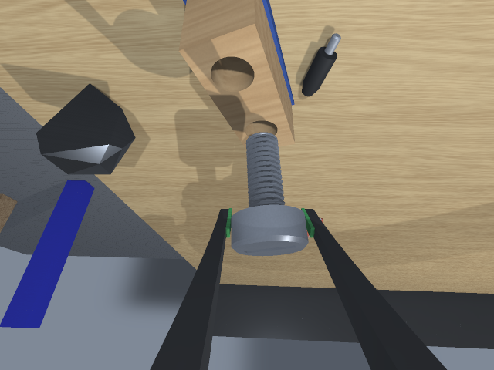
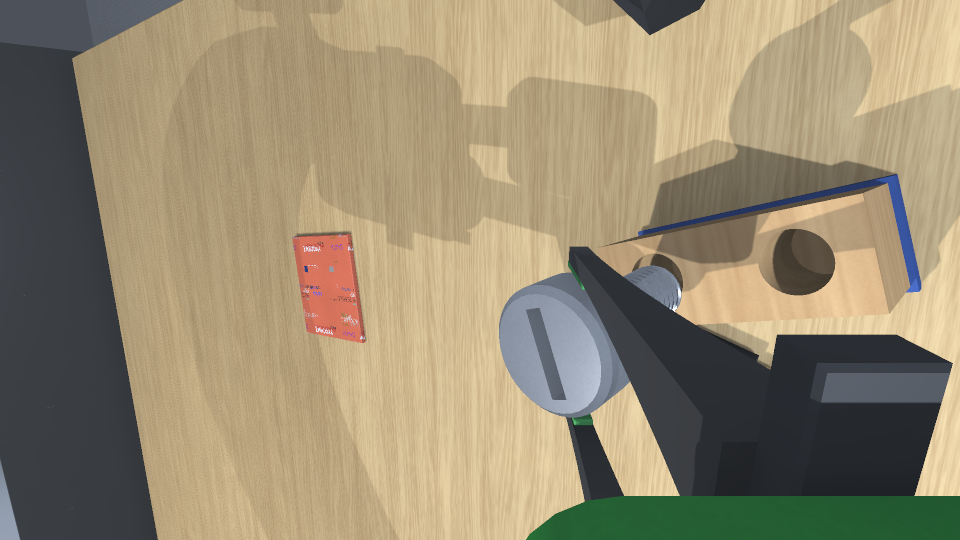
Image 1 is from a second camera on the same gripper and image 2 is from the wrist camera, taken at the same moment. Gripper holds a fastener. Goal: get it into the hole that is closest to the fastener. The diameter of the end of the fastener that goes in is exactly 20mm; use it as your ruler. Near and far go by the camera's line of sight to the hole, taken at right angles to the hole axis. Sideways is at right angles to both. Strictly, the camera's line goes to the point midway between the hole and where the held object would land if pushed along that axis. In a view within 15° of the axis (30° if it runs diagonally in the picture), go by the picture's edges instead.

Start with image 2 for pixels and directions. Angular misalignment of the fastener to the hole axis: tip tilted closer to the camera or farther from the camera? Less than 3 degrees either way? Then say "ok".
ok
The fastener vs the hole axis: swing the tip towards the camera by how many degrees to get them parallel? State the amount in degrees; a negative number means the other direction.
1
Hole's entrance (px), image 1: (261, 130)
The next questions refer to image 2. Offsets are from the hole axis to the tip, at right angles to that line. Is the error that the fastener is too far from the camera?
No
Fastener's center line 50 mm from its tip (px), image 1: (267, 219)
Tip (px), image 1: (261, 141)
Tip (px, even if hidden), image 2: (655, 291)
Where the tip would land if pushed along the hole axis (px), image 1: (261, 124)
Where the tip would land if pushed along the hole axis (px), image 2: (672, 283)
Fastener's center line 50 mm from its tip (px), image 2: (577, 336)
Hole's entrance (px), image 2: (656, 280)
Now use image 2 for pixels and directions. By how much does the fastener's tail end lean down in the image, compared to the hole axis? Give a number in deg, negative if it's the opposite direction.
3
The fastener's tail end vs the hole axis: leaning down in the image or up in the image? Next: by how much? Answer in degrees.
Down, 3 degrees
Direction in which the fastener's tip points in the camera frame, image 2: [0.69, -0.23, 0.68]
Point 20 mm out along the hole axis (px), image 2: (628, 292)
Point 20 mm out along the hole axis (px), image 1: (261, 157)
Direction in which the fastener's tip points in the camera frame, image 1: [-0.03, -0.89, 0.45]
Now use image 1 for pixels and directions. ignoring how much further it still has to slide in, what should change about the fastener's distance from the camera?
make it farther
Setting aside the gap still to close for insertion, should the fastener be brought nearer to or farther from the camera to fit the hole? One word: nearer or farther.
farther
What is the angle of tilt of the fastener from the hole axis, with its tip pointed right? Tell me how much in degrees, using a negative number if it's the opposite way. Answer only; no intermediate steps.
-2
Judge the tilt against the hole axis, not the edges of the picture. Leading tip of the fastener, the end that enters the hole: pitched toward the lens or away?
Away
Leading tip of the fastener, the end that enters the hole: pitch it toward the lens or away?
Toward the lens
